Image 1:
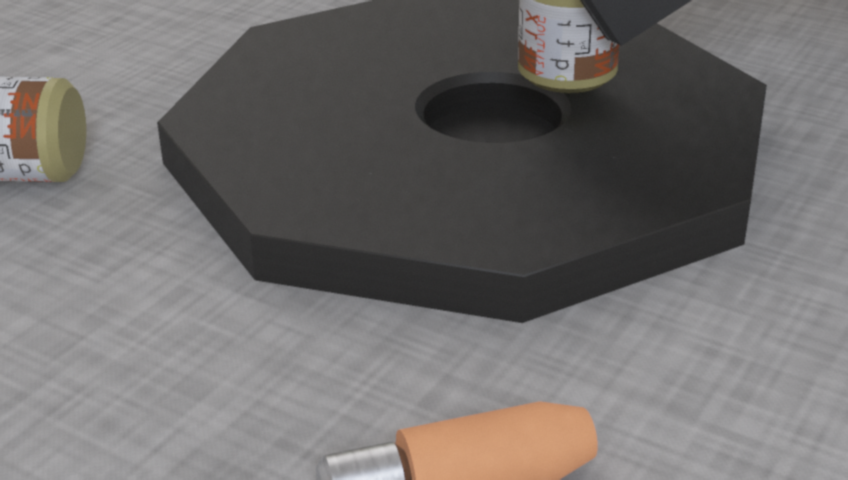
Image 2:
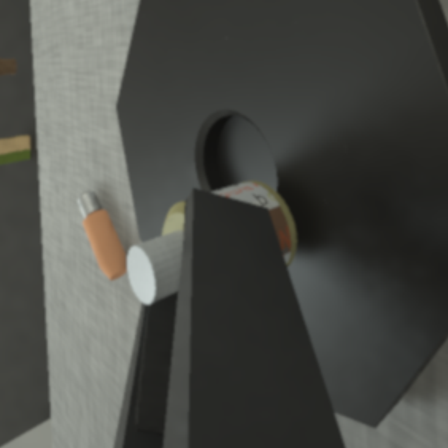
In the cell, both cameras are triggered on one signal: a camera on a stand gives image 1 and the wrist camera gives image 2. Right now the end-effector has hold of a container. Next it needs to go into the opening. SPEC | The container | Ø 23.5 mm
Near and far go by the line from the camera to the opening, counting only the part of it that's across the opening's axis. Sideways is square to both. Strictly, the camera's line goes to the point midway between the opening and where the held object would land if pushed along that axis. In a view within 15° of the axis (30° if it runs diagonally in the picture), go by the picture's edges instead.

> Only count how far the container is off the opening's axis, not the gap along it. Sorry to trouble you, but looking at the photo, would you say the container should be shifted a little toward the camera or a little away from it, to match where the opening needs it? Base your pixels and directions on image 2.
away

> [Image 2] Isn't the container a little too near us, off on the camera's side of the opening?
Yes
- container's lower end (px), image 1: (567, 74)
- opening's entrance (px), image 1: (492, 105)
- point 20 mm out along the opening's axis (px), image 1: (494, 26)
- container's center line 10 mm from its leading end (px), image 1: (569, 35)
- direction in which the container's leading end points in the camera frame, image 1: [0.02, 0.84, 0.55]
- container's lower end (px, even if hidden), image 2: (266, 223)
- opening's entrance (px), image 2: (231, 169)
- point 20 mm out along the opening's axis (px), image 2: (179, 184)
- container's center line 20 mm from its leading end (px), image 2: (209, 246)
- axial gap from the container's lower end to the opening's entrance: 4 mm
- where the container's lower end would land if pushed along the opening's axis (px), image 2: (275, 219)
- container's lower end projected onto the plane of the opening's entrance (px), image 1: (566, 88)

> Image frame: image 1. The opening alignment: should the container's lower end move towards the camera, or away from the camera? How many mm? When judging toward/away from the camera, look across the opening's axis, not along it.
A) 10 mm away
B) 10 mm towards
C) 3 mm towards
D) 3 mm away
B

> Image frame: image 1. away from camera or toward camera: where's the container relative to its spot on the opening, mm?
away from camera, 10 mm
